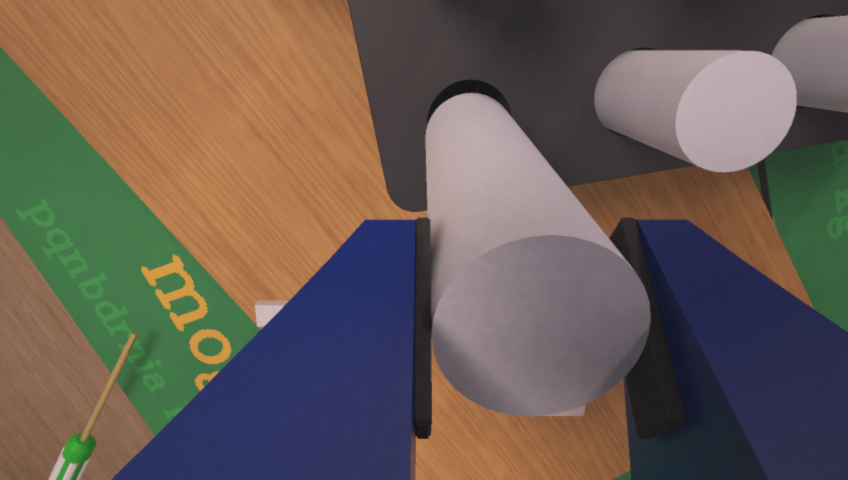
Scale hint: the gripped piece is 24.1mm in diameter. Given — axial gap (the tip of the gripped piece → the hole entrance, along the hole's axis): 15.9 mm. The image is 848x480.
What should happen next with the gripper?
Swing the gripped piece's rear end 4° up in the image, pivoting on its leading end. Shift the gripped piece 1.3 mm right and 1.6 mm up in the image. Then guide it straight in.
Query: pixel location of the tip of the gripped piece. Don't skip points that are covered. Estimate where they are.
[469, 137]
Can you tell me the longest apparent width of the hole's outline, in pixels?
87 px
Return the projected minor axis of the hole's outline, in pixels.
84 px
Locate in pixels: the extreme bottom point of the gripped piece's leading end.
[467, 175]
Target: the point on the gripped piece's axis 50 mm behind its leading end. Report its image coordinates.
[492, 202]
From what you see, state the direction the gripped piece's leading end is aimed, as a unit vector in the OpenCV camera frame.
[0.00, -0.42, 0.91]
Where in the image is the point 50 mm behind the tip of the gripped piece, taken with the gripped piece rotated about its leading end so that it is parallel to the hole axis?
[492, 182]
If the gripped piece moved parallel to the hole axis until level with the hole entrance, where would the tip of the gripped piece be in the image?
[465, 129]
